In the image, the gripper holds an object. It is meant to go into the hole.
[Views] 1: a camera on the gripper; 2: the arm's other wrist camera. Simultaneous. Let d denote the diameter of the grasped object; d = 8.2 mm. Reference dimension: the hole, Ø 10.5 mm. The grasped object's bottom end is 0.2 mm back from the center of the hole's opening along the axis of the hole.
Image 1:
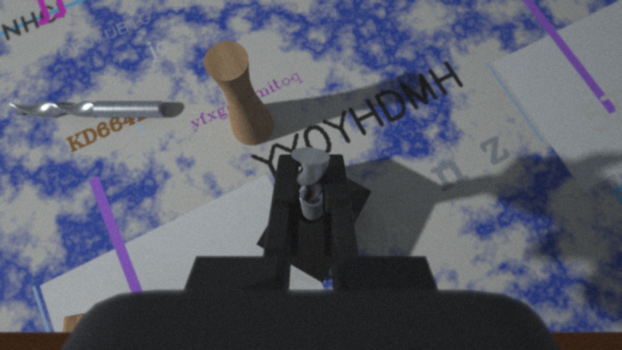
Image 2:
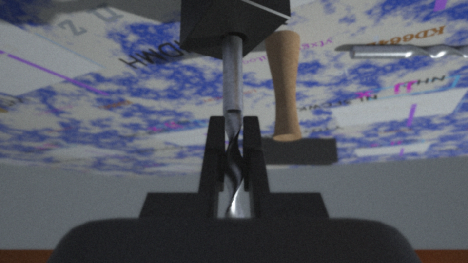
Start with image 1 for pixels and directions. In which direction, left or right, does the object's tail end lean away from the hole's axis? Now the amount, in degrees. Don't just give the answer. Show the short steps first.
Leading end at [312, 210]
50 mm back along its center line: [311, 181]
If it were straight, that would be at [312, 180]
The difference has a component of 1.1 px left
At about 3.71 px/mm, that's 1.1 / 3.71 = 0.3 mm
Its tail end leans asin(0.3 / 50) = 0° that way
So: 0 degrees
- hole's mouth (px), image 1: [310, 208]
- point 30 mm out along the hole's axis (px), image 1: [310, 192]
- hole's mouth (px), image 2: [234, 40]
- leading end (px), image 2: [232, 39]
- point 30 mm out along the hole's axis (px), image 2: [234, 107]
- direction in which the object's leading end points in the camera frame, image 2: [-0.01, -0.96, 0.26]
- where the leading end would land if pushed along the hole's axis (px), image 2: [232, 39]
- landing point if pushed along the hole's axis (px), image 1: [312, 210]

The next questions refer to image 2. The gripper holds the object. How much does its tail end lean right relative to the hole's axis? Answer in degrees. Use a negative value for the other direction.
0

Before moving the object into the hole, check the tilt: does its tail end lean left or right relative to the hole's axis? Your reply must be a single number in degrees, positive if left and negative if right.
0
